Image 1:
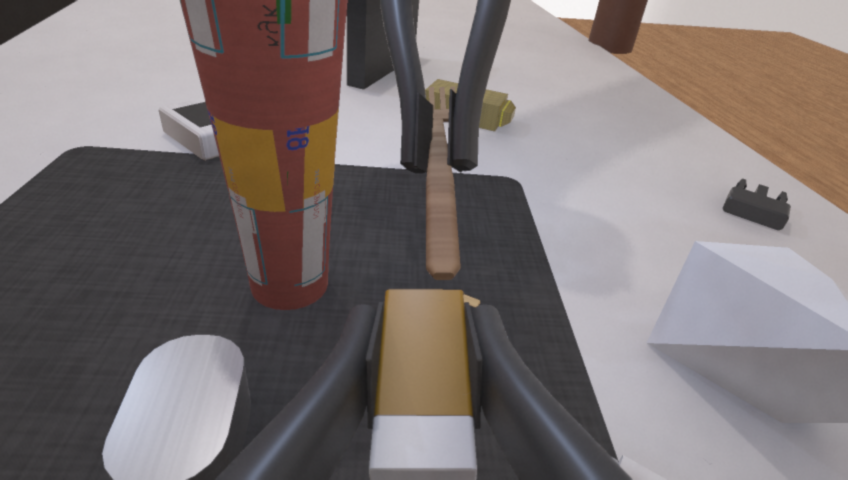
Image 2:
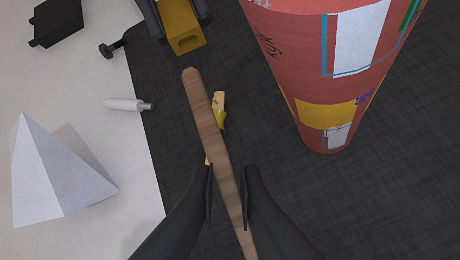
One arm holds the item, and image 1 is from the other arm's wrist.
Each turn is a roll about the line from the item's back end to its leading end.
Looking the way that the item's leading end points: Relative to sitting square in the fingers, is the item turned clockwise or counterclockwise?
counterclockwise

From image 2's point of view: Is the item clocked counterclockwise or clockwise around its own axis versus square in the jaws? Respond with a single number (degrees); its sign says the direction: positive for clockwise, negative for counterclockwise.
-13

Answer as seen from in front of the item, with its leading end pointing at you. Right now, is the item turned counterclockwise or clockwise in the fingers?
clockwise
